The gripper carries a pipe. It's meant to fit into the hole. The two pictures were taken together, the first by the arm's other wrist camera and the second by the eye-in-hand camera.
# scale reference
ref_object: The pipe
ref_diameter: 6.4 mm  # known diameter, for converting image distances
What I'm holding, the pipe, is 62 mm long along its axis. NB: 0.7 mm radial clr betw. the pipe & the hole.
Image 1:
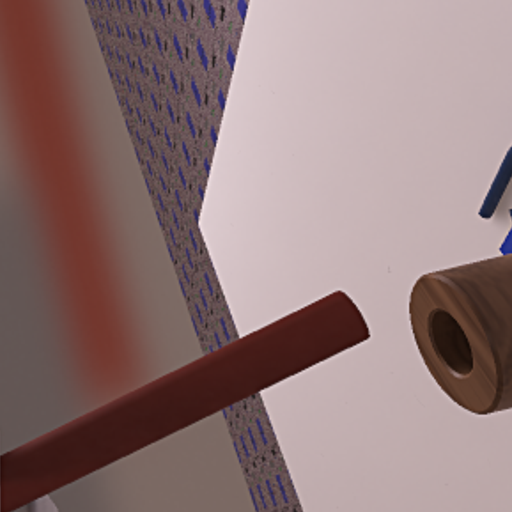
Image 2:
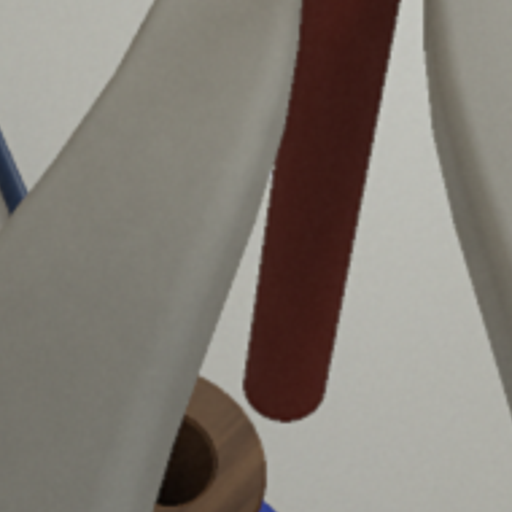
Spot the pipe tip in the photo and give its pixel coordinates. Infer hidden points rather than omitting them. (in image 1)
[352, 314]
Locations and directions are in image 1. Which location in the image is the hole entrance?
[449, 343]
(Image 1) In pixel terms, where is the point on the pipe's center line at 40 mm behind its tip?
[52, 460]
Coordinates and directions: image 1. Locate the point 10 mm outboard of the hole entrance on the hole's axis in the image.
[367, 362]
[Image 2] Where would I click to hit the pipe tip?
[284, 385]
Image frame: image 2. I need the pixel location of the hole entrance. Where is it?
[166, 457]
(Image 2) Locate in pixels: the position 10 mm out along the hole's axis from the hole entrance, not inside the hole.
[205, 381]
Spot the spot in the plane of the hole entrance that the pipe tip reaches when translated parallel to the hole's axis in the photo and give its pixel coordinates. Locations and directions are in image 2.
[241, 462]
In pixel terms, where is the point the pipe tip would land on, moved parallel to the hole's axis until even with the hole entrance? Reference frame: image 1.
[439, 293]
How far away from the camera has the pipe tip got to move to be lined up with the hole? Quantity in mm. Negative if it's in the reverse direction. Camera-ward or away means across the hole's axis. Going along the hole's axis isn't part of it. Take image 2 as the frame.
-2.9
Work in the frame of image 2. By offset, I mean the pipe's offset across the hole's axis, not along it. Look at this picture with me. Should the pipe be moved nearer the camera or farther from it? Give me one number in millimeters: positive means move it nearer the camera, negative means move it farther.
+2.9 mm
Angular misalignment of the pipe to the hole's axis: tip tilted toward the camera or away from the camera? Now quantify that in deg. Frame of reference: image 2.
away, 6°
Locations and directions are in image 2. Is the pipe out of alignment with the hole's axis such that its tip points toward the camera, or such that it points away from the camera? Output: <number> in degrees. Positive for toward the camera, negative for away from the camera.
-6
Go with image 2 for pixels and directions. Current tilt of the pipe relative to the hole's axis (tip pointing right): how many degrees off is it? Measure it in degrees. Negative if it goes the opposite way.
12
